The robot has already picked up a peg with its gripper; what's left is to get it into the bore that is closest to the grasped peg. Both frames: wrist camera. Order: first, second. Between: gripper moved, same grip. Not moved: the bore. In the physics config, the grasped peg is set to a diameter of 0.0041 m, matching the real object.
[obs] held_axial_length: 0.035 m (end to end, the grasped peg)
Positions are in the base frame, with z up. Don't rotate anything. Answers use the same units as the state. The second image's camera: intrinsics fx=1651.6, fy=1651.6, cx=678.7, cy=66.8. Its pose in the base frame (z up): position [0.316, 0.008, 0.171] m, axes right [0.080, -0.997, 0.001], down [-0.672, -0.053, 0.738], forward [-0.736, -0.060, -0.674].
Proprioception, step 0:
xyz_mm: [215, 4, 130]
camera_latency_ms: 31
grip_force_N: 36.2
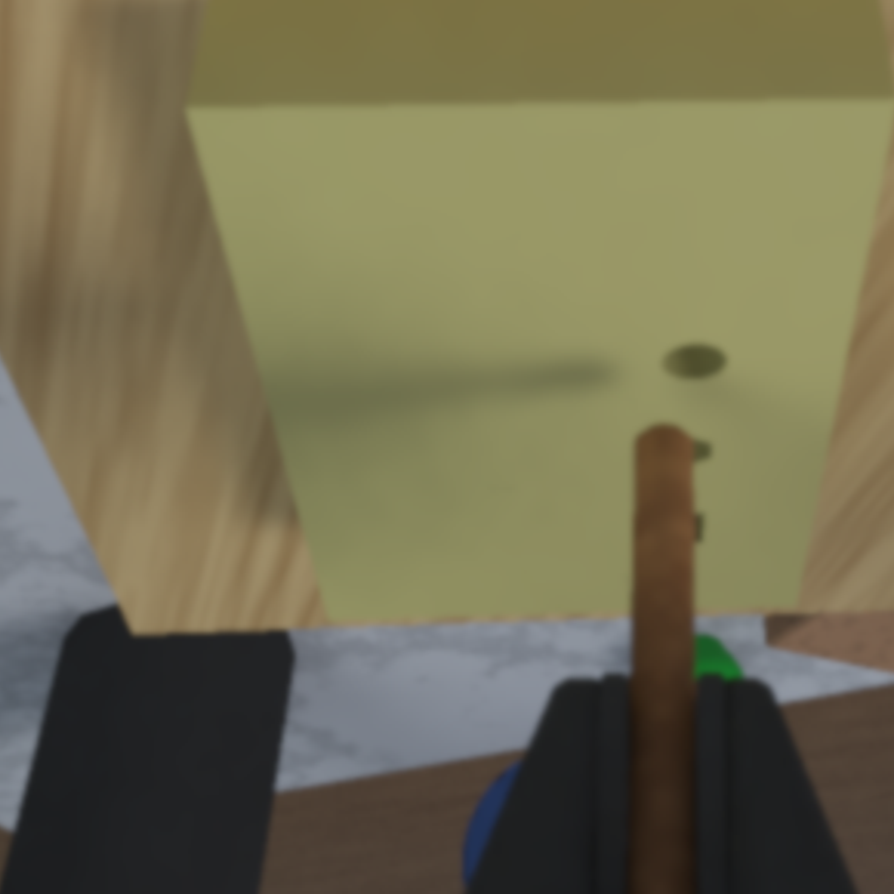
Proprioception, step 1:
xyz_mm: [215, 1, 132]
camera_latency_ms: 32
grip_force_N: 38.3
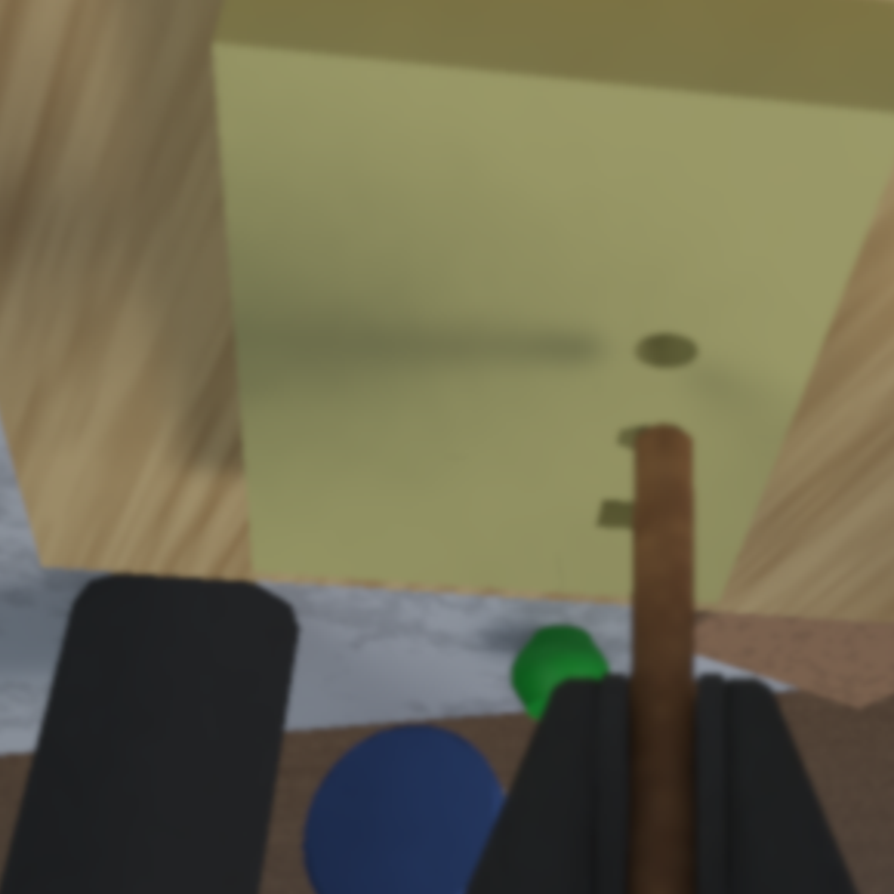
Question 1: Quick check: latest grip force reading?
38.3 N
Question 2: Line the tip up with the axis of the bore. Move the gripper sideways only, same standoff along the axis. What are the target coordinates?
[215, 1, 132]
